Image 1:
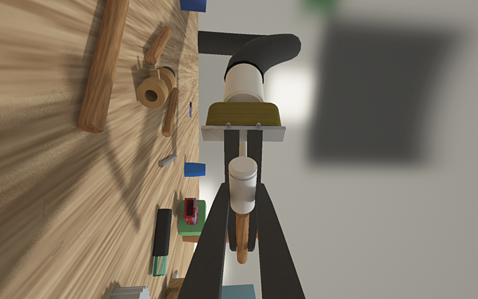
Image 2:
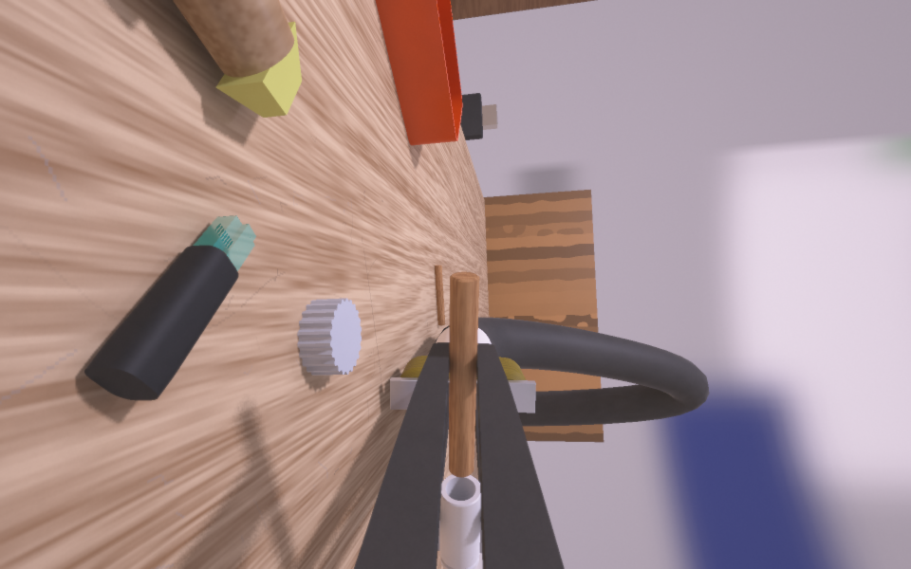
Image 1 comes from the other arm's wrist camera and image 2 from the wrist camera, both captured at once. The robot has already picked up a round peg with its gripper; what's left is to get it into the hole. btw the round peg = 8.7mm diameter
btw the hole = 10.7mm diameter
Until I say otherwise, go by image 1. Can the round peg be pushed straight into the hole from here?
Yes. It's lined up and straight, so push it straight in.
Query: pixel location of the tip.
(242, 211)
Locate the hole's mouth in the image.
(242, 203)
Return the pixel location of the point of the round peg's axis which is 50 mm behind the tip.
(242, 247)
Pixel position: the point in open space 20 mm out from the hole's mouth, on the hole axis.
(242, 221)
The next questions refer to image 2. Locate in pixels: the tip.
(461, 469)
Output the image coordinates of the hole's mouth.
(460, 488)
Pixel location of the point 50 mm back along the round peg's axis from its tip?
(463, 338)
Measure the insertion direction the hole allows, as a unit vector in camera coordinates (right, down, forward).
[-0.01, 0.95, 0.31]
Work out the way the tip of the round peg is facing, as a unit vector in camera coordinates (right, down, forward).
[-0.01, 0.95, 0.31]
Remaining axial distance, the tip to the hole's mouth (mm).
8 mm
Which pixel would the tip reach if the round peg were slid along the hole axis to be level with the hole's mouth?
(460, 488)
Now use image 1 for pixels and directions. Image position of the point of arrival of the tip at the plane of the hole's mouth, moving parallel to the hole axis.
(242, 203)
